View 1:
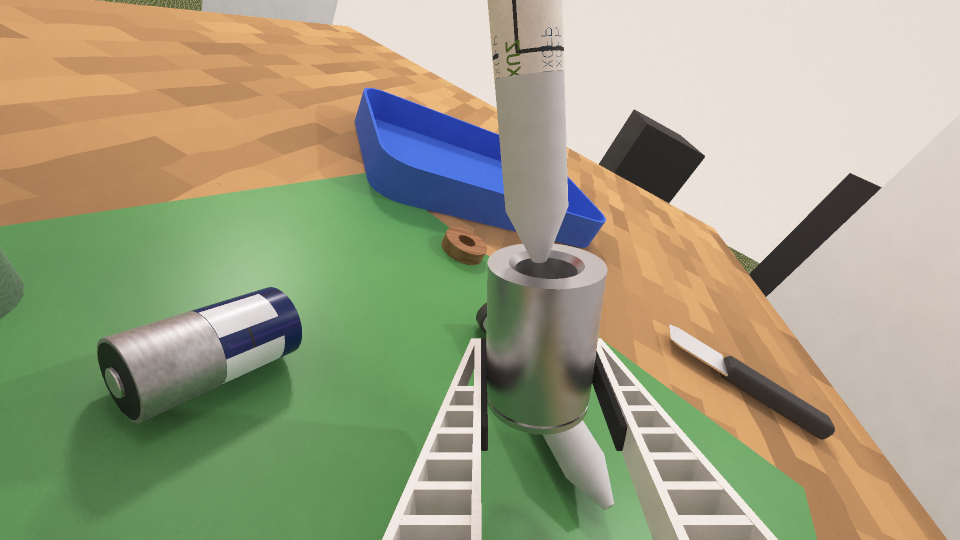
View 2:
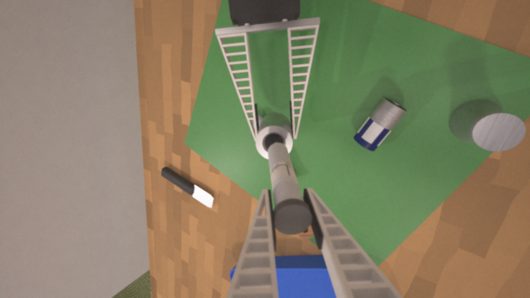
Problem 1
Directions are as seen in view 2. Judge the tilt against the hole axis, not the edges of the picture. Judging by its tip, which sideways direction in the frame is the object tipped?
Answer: Left
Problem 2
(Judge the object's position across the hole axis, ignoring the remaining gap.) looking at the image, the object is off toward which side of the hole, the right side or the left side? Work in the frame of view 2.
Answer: the right side
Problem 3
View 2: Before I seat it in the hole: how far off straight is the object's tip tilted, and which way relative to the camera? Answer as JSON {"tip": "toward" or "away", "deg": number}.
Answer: {"tip": "toward", "deg": 2}
